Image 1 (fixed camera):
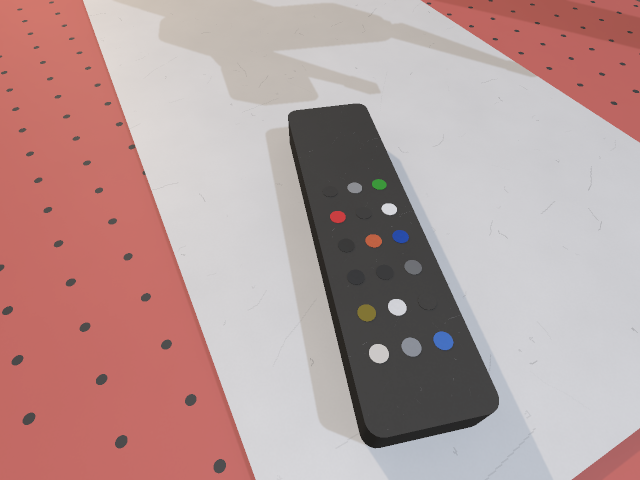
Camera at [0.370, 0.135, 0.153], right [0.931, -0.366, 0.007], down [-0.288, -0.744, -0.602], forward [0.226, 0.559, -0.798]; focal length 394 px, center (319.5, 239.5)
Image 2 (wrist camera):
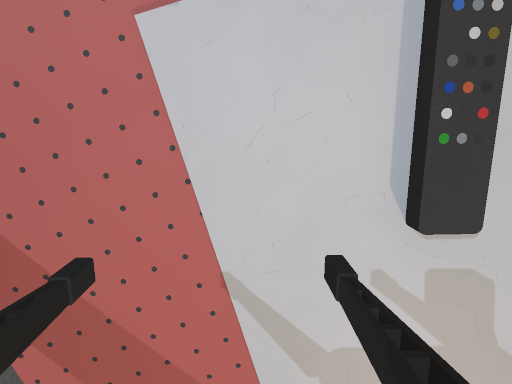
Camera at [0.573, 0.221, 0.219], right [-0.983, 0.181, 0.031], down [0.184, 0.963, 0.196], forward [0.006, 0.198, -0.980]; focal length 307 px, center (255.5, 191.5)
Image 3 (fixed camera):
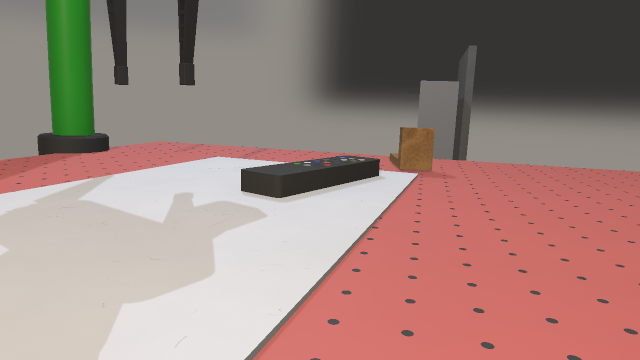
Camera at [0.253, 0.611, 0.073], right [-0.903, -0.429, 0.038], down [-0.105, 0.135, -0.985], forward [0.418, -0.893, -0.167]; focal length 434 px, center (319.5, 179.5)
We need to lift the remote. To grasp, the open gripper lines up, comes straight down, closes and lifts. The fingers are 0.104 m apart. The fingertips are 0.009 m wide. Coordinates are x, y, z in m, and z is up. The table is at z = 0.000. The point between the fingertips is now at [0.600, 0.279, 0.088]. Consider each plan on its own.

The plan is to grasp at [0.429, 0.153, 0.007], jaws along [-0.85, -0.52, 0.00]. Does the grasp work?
No

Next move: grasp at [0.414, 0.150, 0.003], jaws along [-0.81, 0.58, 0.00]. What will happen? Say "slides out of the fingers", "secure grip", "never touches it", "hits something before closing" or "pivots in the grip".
slides out of the fingers

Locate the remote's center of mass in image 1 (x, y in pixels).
[364, 232]

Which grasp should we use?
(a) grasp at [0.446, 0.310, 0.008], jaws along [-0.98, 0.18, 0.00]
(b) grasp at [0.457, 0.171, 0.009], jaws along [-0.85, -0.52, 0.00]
(a)

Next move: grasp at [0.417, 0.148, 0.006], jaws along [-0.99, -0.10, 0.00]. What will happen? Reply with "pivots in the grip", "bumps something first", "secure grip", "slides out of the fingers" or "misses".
slides out of the fingers

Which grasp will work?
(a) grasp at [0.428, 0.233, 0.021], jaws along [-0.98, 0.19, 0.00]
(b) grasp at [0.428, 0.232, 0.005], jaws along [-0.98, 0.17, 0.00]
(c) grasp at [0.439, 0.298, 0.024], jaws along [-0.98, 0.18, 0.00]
(b)

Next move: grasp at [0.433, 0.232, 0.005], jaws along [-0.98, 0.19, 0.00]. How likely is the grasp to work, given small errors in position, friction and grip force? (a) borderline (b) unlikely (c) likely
c
